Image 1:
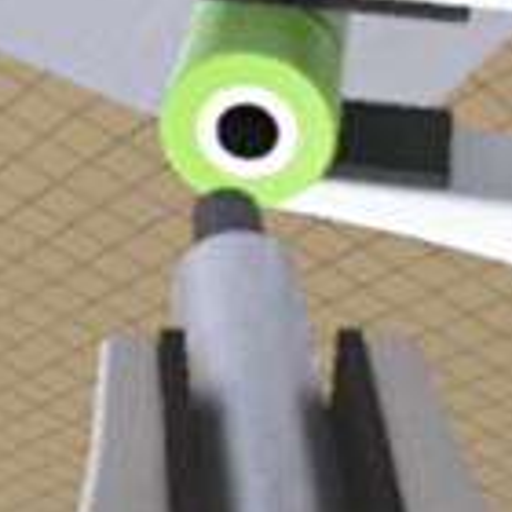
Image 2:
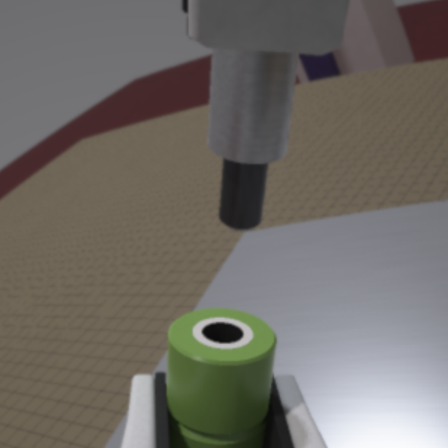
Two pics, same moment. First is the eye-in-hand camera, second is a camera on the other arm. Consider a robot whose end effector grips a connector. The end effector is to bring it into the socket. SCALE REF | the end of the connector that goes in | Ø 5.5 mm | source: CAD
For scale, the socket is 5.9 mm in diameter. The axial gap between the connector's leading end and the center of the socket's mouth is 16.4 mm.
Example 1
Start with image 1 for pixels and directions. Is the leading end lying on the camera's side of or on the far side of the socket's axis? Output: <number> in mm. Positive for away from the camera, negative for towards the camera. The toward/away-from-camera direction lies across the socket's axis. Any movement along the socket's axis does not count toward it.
-1.2
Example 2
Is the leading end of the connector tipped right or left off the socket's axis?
Left
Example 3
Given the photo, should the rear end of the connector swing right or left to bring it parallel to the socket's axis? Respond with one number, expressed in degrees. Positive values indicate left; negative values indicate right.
11
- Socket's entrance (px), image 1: (247, 131)
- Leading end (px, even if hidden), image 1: (225, 212)
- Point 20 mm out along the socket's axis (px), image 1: (218, 248)
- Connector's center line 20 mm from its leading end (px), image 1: (247, 360)
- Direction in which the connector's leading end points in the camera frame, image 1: [0.01, -0.57, 0.82]
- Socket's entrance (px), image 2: (222, 332)
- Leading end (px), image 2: (239, 223)
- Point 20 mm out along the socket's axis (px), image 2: (231, 196)
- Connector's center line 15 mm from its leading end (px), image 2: (250, 115)
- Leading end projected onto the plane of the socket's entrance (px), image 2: (231, 333)
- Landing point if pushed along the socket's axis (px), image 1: (248, 119)
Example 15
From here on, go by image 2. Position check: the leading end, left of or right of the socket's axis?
Right
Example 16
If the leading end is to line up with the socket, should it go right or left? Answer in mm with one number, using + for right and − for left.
-1.2
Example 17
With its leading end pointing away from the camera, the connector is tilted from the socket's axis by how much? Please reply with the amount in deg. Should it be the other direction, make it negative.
11
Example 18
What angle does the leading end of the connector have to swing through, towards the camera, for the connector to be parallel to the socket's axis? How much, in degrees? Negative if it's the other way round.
11
